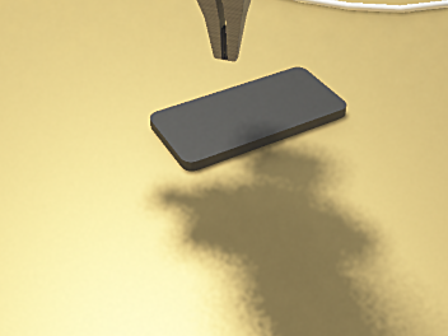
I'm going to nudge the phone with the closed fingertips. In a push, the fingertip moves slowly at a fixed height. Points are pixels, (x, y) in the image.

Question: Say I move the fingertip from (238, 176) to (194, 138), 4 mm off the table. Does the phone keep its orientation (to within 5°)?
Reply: No.
